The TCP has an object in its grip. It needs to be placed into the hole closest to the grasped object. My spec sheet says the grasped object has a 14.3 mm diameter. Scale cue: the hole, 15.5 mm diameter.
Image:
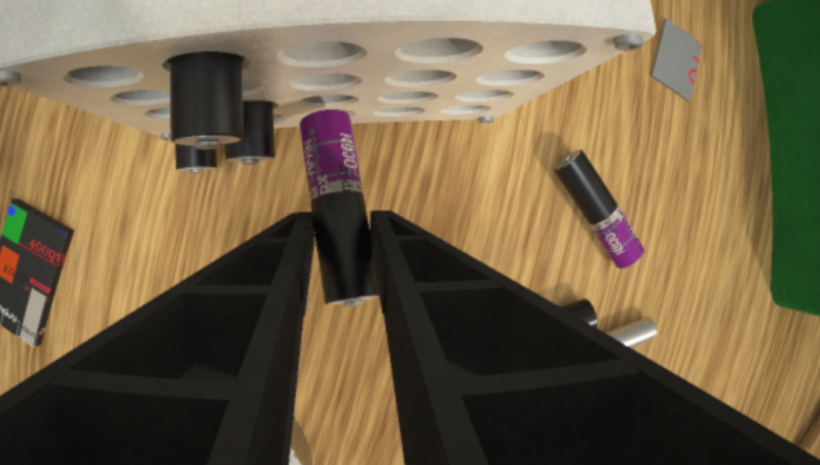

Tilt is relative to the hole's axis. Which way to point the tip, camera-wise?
Toward the camera.
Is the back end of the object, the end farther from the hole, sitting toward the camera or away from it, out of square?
Toward the camera
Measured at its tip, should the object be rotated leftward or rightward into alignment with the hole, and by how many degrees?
Rightward, 5°
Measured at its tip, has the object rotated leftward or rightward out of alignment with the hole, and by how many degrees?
Leftward, 5°
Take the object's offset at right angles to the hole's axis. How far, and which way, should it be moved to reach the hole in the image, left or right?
1.2 mm right
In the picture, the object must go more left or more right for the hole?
More right
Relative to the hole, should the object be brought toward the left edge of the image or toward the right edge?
It should be brought toward the right edge.
